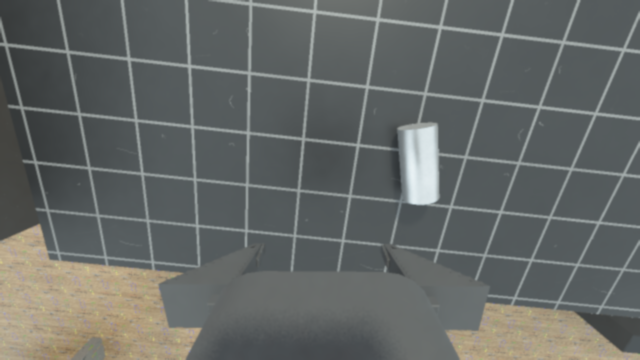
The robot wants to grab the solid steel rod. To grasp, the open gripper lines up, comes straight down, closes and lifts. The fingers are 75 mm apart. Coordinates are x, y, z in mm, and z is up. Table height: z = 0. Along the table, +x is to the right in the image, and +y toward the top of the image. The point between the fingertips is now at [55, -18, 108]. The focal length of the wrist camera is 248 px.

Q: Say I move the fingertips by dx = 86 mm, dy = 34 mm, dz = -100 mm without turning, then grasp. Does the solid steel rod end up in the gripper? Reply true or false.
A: true

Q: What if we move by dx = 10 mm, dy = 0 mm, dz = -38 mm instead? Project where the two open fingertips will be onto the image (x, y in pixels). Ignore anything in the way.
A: [288, 220] and [382, 220]

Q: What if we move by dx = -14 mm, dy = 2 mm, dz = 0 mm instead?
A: [243, 244] and [358, 244]

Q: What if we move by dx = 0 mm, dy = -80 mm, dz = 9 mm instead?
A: [270, 351] and [375, 352]

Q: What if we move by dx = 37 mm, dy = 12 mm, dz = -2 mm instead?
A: [321, 229] and [439, 229]

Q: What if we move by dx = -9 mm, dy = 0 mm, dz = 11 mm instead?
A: [246, 257] and [369, 257]

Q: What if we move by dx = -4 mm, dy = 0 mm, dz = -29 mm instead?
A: [268, 225] and [366, 226]

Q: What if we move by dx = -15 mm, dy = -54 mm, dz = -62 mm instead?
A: [268, 259] and [346, 259]

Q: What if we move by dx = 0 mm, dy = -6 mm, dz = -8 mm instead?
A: [268, 248] and [377, 248]
